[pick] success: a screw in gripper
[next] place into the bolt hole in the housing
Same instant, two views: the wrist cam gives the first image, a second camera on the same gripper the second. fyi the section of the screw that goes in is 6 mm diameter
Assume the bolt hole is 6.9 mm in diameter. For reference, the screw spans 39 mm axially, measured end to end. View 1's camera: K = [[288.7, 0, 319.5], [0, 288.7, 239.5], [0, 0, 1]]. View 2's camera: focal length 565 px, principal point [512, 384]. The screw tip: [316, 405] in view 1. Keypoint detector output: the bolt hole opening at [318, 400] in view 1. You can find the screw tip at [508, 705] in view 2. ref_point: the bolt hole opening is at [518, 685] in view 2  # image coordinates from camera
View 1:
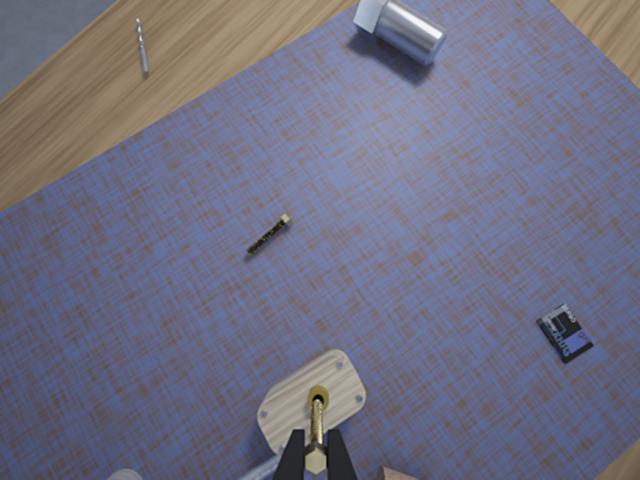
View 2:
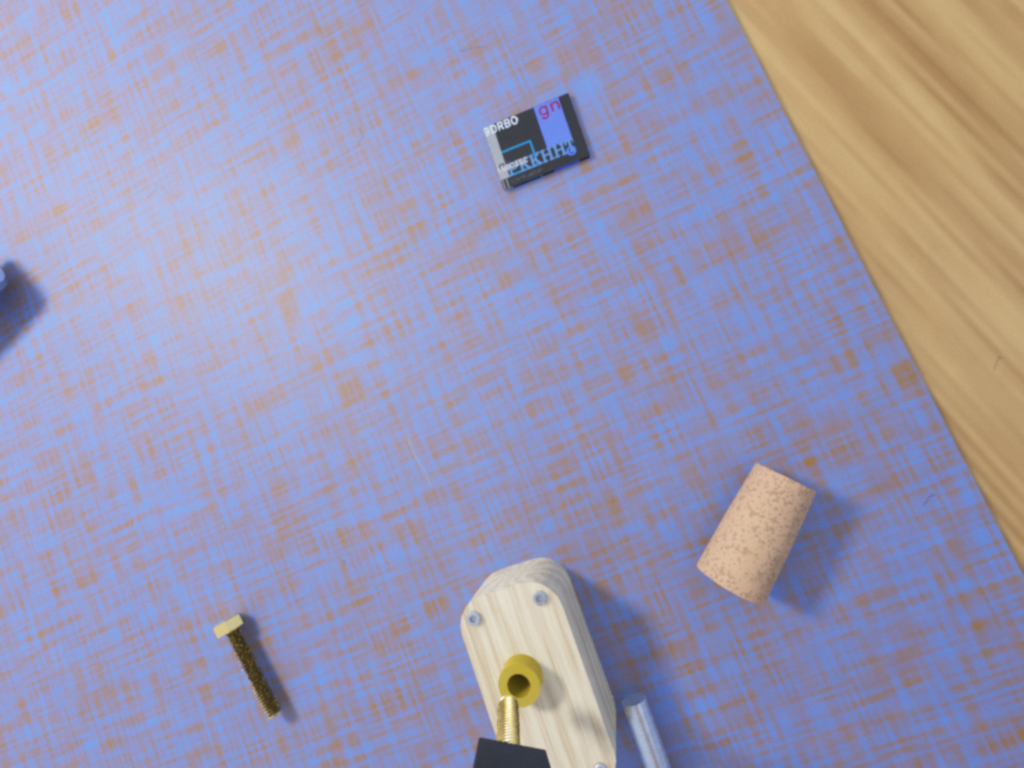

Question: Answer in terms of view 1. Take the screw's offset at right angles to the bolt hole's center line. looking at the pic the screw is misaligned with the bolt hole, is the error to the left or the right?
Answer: to the left
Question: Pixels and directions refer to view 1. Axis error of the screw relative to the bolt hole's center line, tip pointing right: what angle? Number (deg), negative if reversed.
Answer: -0.5
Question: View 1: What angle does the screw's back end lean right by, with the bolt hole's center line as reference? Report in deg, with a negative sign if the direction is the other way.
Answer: 0.5
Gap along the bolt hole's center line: 9.9 mm
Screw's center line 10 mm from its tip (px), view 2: [508, 727]
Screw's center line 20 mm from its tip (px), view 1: [316, 430]
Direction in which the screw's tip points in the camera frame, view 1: [0.00, 0.00, 1.00]
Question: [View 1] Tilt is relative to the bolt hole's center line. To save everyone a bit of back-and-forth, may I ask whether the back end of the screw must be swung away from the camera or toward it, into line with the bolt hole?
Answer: Toward
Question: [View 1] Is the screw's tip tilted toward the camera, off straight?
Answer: Yes.
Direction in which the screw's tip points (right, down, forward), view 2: [0.00, 0.00, 1.00]
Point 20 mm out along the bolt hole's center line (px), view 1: [317, 415]
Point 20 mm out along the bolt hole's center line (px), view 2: [505, 725]
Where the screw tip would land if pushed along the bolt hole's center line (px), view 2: [515, 687]
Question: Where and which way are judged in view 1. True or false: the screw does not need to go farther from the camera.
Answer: False
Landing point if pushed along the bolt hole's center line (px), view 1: [317, 398]
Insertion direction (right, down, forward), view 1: [0.00, 0.18, 0.98]
